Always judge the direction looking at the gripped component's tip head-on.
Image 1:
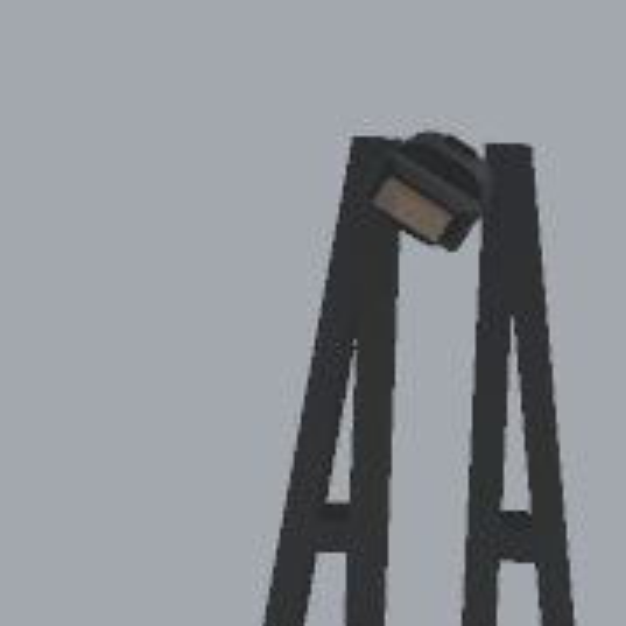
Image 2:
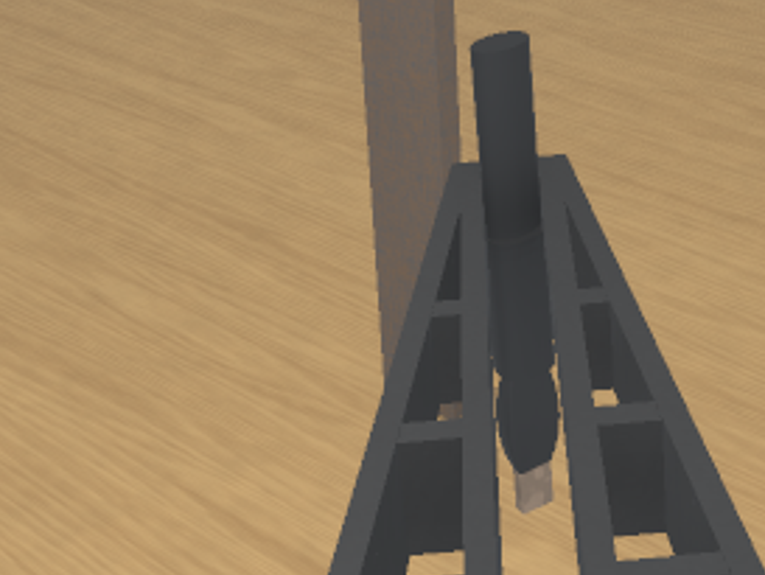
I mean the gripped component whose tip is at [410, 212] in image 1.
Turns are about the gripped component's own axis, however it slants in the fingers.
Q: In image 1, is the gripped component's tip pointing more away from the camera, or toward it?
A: Toward
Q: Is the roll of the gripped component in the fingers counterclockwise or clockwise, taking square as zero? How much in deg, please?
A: 29.3° clockwise
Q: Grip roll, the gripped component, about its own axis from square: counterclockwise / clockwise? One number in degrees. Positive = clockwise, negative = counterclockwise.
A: 29.3
